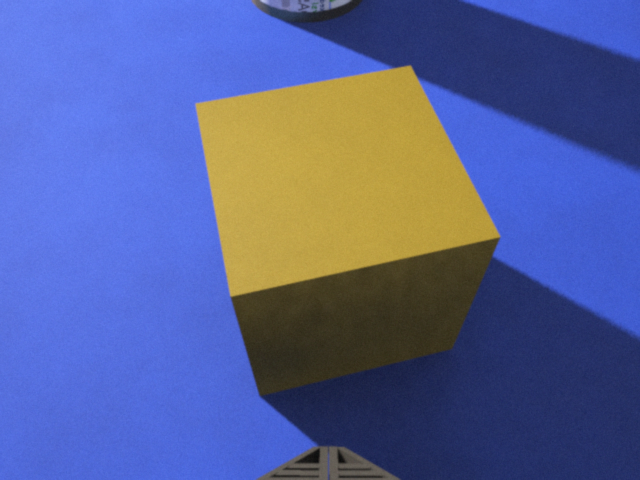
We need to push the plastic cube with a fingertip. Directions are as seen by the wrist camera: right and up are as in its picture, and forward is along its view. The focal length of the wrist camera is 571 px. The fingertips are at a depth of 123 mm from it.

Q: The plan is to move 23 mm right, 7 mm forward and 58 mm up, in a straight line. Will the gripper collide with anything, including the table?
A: Yes

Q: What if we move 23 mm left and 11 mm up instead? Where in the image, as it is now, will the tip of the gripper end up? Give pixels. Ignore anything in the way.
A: (220, 410)

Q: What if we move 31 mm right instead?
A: (470, 462)
